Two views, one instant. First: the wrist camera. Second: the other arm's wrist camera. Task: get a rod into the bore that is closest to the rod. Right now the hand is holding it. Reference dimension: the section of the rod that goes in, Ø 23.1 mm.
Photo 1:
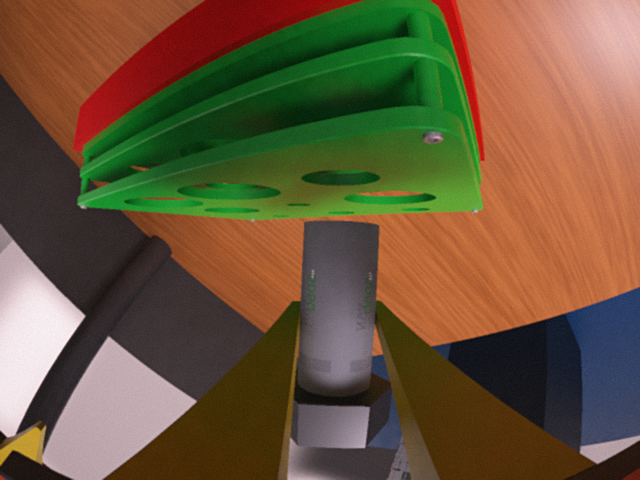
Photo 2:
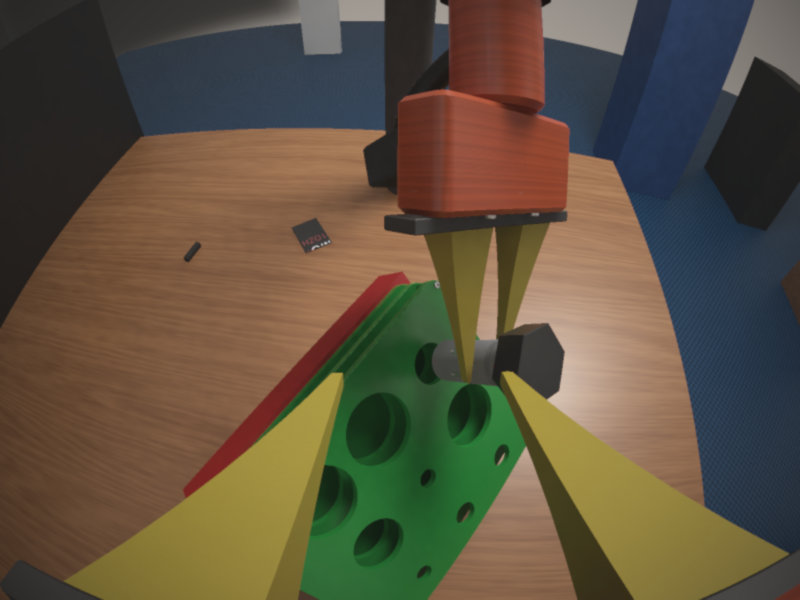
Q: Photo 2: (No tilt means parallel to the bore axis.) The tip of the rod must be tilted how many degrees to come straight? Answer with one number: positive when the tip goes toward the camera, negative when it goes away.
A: +3°
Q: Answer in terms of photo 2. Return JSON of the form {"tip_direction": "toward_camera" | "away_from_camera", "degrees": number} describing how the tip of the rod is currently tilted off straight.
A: {"tip_direction": "away_from_camera", "degrees": 3}
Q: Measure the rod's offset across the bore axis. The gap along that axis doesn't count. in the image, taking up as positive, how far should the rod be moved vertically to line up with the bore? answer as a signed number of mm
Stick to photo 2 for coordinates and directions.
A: -3 mm
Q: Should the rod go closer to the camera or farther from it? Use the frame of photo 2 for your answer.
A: Farther
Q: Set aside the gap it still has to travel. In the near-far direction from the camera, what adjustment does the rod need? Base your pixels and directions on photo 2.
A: Move it farther from the camera.
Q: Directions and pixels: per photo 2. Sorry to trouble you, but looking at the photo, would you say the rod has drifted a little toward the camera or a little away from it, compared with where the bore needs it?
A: toward
